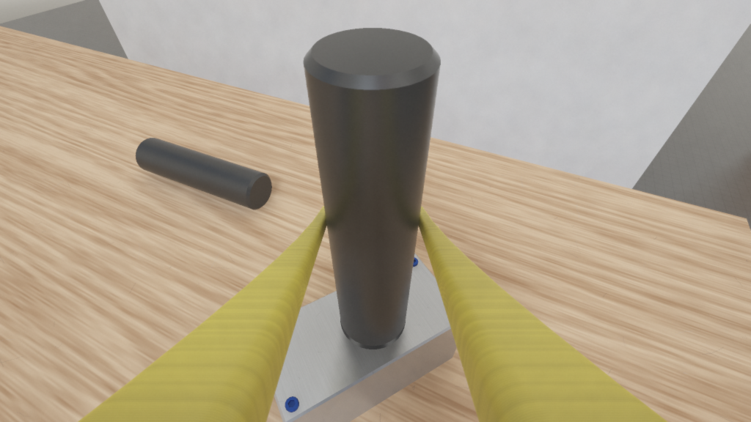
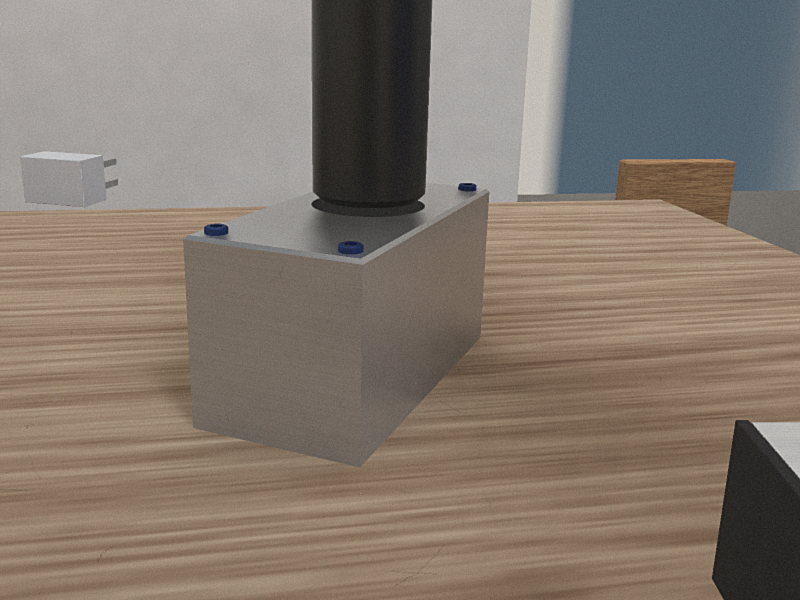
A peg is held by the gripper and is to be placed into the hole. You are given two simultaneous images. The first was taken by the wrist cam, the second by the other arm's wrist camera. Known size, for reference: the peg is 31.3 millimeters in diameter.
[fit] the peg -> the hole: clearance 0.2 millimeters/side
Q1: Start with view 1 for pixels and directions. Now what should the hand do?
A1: It's lined up and straight, so push it straight in.
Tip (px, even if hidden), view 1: (373, 315)
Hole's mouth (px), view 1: (372, 317)
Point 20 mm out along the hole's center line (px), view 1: (372, 295)
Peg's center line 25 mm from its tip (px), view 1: (372, 287)
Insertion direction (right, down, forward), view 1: [0.00, 0.69, 0.72]
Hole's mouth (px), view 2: (368, 204)
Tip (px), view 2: (368, 197)
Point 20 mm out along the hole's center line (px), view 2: (369, 131)
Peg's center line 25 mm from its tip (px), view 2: (370, 106)
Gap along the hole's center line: 0.0019 m
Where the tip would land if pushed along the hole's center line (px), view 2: (368, 204)
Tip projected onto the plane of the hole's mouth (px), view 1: (373, 317)
